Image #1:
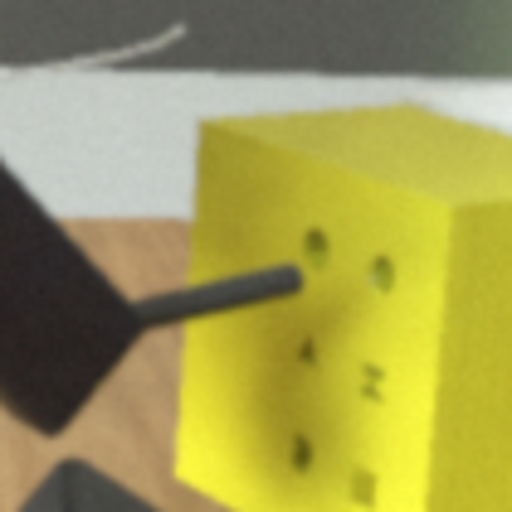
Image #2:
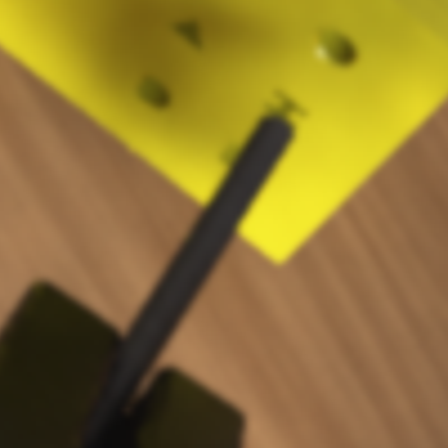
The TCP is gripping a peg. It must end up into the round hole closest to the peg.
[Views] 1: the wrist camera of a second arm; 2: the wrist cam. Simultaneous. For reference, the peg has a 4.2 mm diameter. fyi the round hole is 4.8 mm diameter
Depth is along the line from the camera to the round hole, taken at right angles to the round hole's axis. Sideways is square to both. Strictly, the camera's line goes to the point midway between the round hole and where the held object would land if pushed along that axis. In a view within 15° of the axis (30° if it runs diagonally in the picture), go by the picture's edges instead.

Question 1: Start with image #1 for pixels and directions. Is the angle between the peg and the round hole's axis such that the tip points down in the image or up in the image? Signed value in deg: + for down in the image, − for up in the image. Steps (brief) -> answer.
Tip at [295, 278]
20 mm back along its center line: [164, 310]
If it were straight, that would be at [157, 293]
The difference has a component of 17.5 px down in the image
At about 8.33 px/mm, that's 17.5 / 8.33 = 2.1 mm
Its tail end leans asin(2.1 / 20) = 6° that way, so its tip points up in the image
=> -6
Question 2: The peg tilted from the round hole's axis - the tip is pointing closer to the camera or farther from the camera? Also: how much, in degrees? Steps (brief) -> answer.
If it were straight, the peg would be seen about 55° from end-on
It's seen about 53° from end-on
Its tail end leans 55 - 53 = 2° closer to the camera, so its tip points farther from the camera
=> 2 degrees farther
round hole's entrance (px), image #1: [381, 275]
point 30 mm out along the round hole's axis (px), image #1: [179, 298]
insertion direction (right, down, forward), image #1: [0.88, -0.10, 0.46]
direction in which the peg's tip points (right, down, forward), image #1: [0.85, -0.20, 0.50]
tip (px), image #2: [279, 124]
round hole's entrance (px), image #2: [335, 48]
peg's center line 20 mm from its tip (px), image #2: [186, 273]
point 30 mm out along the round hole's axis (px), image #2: [193, 239]
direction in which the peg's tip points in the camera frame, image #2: [0.45, -0.80, 0.39]
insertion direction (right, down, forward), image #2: [0.48, -0.74, 0.48]
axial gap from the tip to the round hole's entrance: 13.2 mm
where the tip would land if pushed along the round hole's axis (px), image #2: [339, 44]
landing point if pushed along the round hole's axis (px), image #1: [382, 268]
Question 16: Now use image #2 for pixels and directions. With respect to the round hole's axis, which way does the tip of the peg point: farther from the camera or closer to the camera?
closer
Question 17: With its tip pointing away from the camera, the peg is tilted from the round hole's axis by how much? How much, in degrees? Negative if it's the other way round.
-5
